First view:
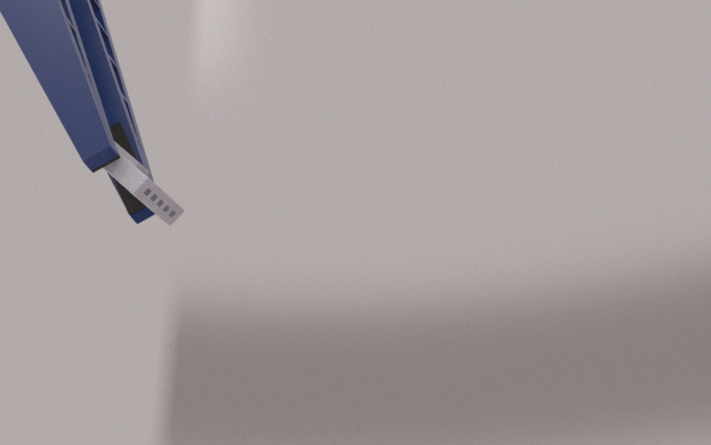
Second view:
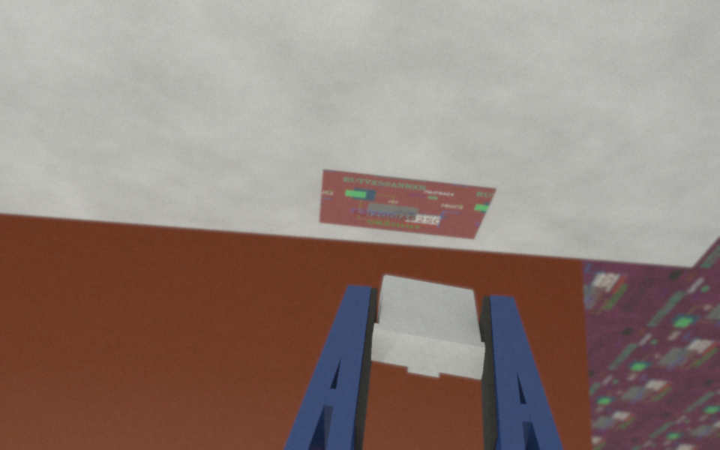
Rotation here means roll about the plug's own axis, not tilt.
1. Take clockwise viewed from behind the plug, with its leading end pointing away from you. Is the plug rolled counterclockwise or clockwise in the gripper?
Clockwise

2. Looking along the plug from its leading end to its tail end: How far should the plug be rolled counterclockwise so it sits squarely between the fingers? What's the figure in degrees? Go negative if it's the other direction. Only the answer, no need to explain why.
-7

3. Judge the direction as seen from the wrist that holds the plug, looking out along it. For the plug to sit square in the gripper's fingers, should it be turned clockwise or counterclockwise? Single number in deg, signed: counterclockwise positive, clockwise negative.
7

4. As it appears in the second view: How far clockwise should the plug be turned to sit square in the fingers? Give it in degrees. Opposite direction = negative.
-7
